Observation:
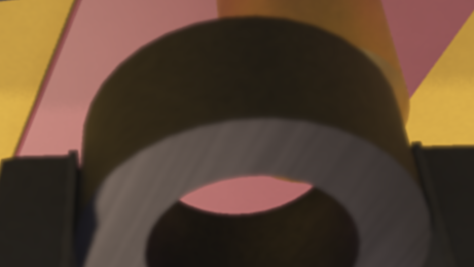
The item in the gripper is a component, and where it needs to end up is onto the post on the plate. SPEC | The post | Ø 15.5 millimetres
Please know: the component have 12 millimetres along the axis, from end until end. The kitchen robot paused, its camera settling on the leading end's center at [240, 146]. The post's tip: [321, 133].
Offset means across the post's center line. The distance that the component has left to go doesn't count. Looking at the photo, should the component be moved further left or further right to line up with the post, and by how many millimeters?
Further right, 6.7 mm
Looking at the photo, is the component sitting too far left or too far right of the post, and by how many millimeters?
Too far left, 6.7 mm
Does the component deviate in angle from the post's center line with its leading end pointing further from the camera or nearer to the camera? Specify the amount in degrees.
0 degrees
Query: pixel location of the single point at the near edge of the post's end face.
[315, 80]
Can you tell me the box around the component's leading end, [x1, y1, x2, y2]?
[82, 13, 399, 252]
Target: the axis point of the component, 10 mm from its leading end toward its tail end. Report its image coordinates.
[249, 234]
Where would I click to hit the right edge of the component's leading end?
[400, 122]
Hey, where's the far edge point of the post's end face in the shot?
[326, 181]
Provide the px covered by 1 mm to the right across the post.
12.1
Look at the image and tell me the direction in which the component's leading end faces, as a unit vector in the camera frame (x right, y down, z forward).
[-0.02, -0.70, 0.72]
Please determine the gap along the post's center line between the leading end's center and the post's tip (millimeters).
1.4
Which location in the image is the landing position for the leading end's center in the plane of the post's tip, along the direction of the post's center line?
[239, 135]
